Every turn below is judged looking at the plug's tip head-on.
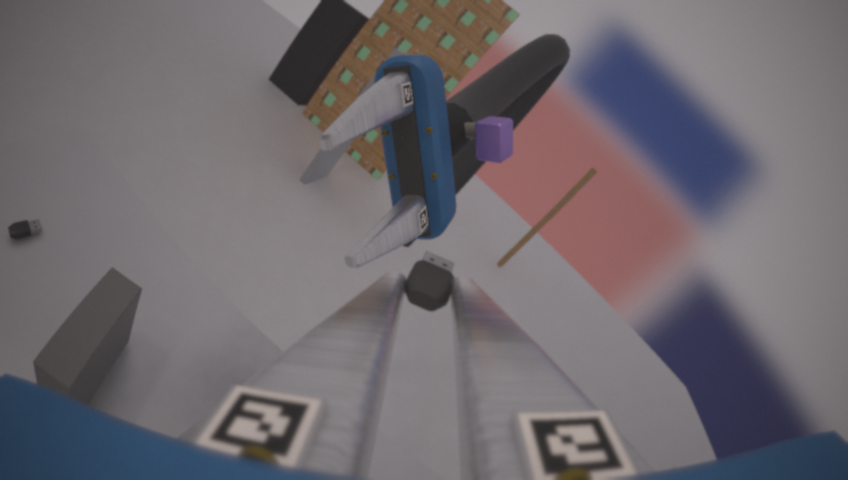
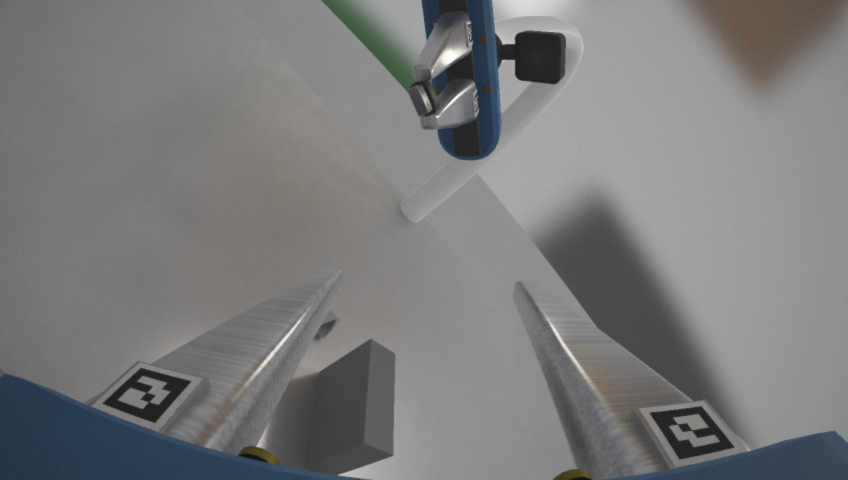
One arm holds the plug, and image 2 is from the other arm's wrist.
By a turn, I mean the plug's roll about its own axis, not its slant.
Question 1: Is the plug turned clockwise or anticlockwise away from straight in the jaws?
Anticlockwise
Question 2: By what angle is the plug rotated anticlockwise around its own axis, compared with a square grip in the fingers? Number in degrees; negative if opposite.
+18
